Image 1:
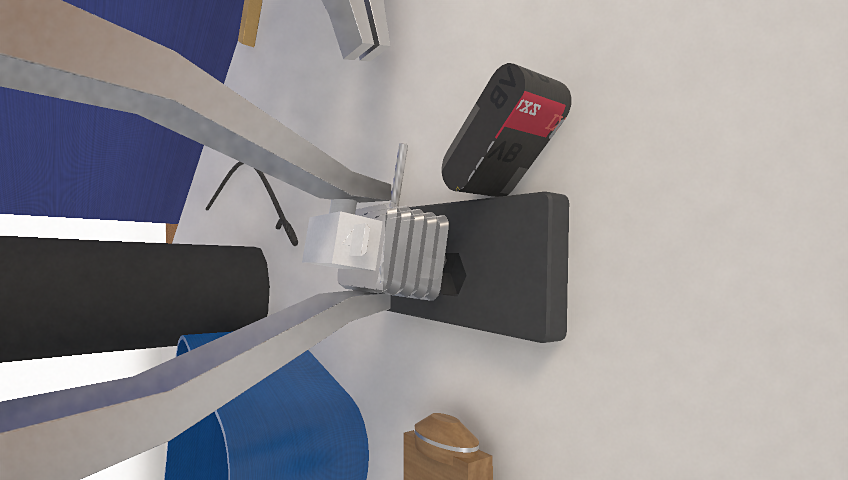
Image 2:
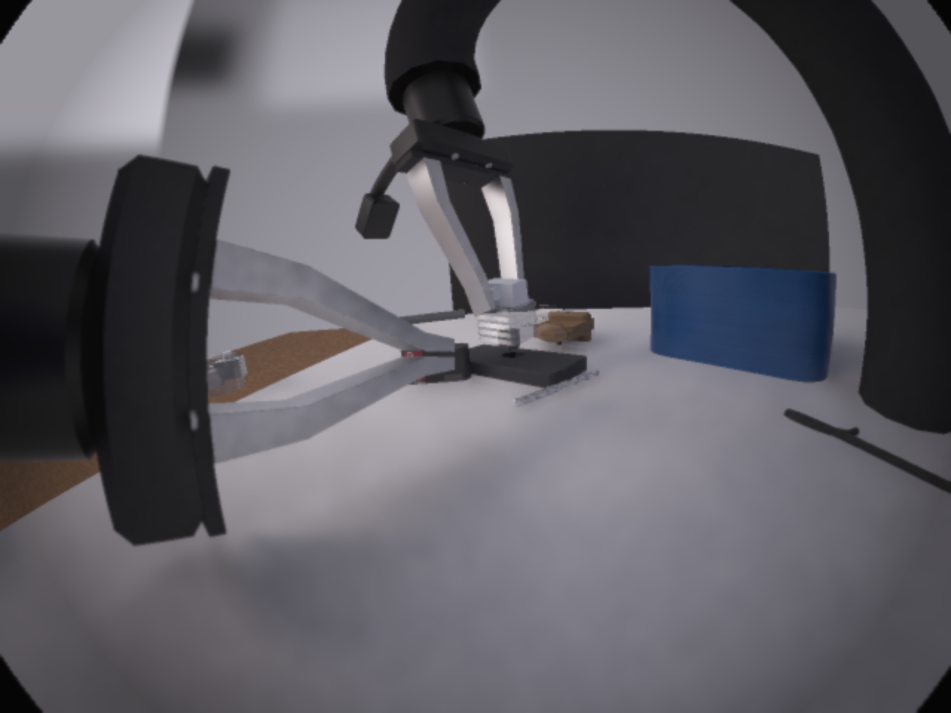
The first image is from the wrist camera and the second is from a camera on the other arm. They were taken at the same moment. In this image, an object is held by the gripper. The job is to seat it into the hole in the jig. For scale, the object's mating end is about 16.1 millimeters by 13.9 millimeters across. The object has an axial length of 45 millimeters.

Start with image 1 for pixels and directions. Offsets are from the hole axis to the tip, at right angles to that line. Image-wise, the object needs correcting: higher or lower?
Lower
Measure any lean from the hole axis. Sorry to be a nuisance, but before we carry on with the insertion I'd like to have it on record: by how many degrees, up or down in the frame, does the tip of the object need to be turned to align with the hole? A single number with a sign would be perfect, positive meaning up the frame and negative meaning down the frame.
+8°
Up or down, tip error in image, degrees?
Down 8°
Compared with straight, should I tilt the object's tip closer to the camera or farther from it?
Farther from the camera.
